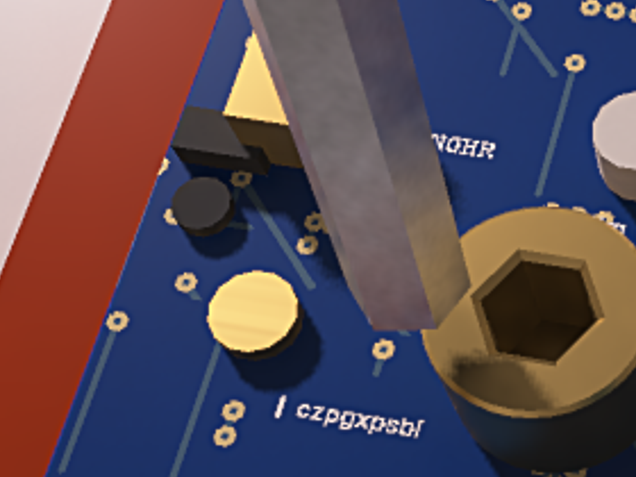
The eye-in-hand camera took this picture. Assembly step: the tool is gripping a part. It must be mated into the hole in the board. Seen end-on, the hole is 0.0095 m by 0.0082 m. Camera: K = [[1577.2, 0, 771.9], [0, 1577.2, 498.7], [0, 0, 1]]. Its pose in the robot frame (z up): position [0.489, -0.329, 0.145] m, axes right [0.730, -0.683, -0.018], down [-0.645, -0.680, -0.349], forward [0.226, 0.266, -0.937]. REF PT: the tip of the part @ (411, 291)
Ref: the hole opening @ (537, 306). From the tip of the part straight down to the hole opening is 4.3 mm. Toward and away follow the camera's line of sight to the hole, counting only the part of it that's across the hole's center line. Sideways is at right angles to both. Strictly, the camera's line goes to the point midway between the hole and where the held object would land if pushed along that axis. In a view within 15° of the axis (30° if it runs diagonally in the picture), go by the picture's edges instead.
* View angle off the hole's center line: 29°
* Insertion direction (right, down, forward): [0.02, 0.35, 0.94]
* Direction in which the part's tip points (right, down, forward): [-0.01, 0.50, 0.87]
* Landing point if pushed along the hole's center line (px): (424, 317)
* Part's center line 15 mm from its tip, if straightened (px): (359, 184)
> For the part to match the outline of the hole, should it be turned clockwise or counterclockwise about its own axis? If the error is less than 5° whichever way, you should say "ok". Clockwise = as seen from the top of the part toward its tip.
Clockwise
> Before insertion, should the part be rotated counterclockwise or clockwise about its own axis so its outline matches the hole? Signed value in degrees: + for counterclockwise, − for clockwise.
-12
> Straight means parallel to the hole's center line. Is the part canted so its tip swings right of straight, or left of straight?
Left
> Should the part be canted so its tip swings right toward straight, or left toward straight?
Right
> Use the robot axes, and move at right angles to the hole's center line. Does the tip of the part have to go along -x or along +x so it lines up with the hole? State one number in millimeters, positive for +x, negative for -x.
7.0
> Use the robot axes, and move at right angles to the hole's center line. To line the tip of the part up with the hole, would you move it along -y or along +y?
-y
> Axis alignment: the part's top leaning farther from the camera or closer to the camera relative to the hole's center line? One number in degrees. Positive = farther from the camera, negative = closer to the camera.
8
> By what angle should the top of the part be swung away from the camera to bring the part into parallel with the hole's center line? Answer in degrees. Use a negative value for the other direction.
-8
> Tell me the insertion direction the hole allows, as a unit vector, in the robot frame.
[0.00, 0.00, -1.00]
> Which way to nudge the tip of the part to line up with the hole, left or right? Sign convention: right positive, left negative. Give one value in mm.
8.4
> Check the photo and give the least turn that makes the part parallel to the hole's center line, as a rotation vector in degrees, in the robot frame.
[6, -7, 0]
